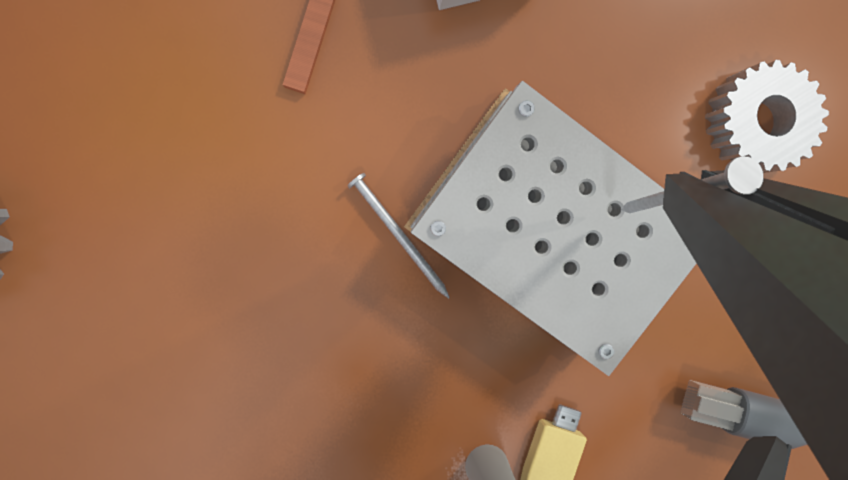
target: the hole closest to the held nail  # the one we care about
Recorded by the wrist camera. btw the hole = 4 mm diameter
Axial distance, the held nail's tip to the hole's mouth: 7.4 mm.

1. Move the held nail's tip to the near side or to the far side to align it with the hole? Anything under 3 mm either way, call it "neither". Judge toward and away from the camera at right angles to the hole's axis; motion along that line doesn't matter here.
neither
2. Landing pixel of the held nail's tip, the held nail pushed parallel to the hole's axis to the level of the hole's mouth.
(611, 208)
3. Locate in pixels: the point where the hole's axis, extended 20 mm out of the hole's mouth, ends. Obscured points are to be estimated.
(646, 213)
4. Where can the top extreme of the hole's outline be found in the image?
(616, 203)
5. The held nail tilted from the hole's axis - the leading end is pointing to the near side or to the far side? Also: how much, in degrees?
3° to the near side
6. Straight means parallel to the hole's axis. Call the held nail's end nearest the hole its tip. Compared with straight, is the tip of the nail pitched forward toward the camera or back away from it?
The tip is pitched forward toward the camera.
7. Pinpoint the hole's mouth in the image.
(615, 210)
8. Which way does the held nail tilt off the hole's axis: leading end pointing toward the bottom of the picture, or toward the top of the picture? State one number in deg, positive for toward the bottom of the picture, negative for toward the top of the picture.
11
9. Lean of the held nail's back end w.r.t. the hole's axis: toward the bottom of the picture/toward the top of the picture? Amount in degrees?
11° up
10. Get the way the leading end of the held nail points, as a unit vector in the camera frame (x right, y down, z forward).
[-0.09, 0.09, 0.99]
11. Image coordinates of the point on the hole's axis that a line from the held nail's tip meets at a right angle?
(625, 211)
